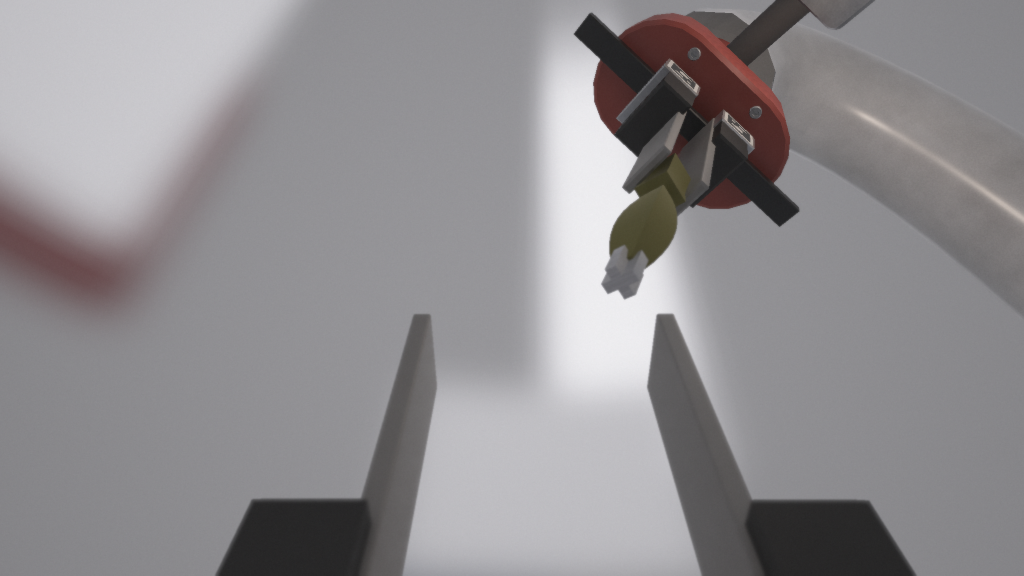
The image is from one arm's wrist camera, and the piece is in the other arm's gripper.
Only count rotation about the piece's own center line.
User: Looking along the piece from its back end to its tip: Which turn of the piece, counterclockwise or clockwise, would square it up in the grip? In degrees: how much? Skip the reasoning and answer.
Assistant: Clockwise, 16 degrees
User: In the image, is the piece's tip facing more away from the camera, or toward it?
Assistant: Toward
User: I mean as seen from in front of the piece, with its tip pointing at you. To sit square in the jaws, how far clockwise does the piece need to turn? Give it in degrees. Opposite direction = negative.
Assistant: -16
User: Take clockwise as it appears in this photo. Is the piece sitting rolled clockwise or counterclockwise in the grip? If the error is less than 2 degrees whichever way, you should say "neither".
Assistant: Clockwise
